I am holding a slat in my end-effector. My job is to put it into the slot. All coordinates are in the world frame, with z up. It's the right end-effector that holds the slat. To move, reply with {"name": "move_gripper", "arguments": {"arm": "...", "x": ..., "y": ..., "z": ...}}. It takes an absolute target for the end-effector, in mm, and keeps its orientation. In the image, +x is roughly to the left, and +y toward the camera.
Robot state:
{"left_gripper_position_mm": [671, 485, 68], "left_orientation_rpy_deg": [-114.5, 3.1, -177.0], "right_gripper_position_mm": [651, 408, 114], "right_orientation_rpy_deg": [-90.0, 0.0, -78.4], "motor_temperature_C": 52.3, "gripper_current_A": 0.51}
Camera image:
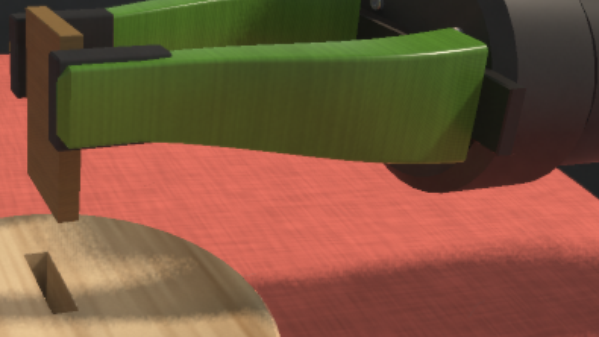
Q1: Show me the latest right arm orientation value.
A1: [-90.0, 0.0, -78.4]

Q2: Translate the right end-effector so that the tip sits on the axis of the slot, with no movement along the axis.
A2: {"name": "move_gripper", "arguments": {"arm": "right", "x": 651, "y": 408, "z": 114}}

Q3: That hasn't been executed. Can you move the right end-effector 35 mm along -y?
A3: {"name": "move_gripper", "arguments": {"arm": "right", "x": 651, "y": 373, "z": 114}}
